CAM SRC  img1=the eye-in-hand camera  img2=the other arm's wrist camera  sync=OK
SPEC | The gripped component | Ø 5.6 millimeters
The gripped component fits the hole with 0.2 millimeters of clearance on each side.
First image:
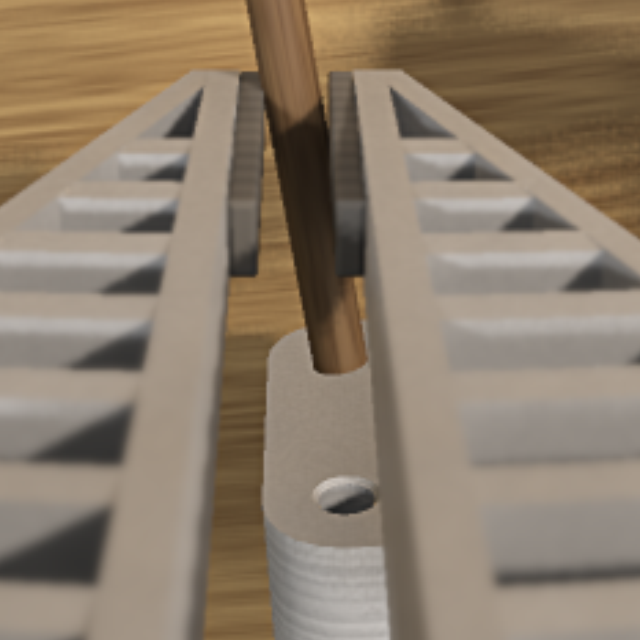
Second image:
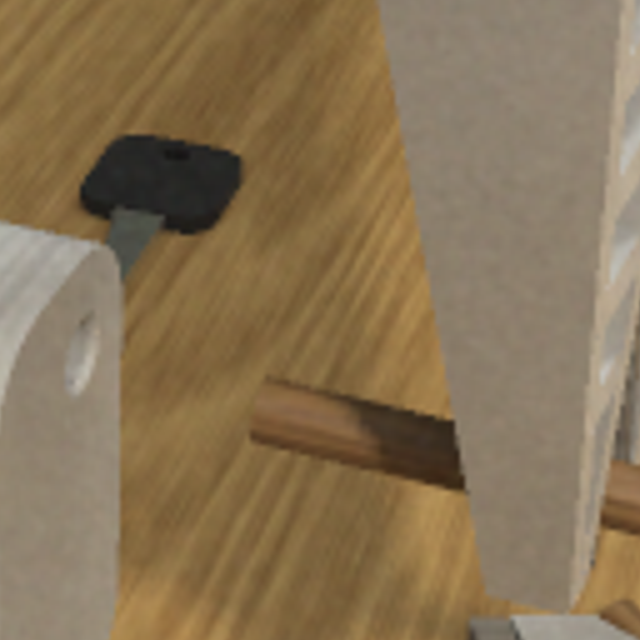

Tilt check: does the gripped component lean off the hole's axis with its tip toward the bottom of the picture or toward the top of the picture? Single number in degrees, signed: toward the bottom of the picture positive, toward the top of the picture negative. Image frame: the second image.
0
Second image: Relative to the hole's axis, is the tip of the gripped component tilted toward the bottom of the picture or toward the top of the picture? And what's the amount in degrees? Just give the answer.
0°
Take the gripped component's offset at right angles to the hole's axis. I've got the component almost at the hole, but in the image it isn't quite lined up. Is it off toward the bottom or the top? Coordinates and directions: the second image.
bottom
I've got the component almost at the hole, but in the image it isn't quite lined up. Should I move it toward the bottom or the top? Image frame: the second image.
top
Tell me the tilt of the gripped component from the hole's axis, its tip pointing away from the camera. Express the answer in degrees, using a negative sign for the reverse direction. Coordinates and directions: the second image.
-8
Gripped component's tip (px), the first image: (340, 362)
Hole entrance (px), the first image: (346, 494)
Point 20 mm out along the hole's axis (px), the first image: (338, 332)
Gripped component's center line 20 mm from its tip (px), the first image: (307, 179)
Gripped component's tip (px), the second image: (258, 408)
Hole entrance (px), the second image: (82, 355)
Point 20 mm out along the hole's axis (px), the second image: (307, 409)
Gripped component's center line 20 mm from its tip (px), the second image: (496, 466)
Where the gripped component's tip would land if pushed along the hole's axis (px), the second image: (81, 366)
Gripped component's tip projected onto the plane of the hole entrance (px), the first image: (347, 489)
